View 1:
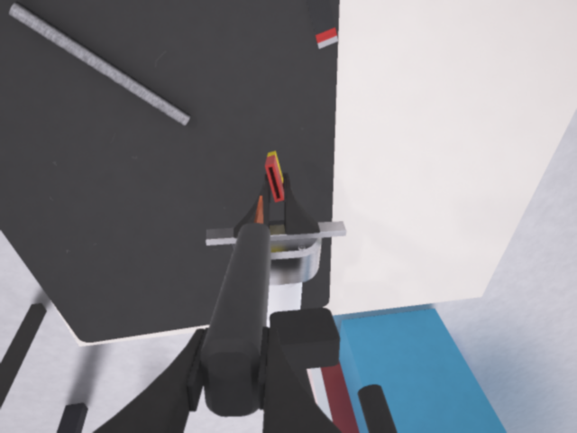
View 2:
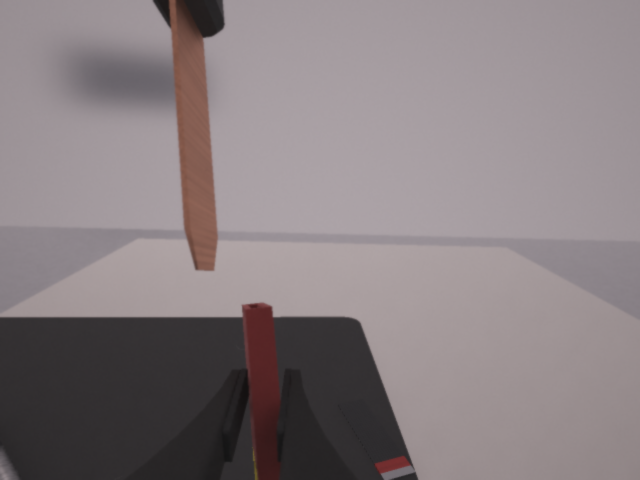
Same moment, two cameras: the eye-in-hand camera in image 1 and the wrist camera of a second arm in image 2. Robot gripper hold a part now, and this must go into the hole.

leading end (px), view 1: (262, 207)
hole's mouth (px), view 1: (274, 183)
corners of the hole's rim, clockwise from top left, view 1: (268, 167), (272, 166), (280, 198), (277, 199)
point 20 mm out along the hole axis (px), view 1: (273, 191)
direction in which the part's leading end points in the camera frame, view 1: [-0.02, -0.31, 0.95]
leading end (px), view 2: (205, 270)
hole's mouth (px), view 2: (255, 305)
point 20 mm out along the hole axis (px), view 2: (248, 224)
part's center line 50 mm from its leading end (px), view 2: (190, 48)
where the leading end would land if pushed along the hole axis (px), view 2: (208, 313)
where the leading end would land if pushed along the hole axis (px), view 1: (263, 203)
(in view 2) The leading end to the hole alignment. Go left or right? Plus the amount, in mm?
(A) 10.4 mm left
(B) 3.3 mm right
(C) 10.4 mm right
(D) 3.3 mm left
C
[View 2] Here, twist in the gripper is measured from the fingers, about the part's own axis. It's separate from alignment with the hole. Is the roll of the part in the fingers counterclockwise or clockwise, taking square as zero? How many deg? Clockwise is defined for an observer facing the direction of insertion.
0.0°
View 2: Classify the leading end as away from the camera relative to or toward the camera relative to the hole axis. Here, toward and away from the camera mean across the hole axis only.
toward
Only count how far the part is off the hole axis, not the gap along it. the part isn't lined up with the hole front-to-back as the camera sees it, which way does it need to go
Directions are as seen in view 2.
back, away from the camera
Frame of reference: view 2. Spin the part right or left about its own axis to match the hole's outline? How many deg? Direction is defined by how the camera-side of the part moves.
right, 13.8°
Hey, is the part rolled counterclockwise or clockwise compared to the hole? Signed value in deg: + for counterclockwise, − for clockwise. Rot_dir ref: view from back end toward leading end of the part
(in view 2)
-13.8
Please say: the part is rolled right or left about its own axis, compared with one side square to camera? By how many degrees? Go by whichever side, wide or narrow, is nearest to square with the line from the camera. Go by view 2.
left, 16.8°
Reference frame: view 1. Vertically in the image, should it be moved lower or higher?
Higher
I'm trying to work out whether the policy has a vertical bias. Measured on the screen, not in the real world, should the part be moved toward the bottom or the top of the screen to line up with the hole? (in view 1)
Top
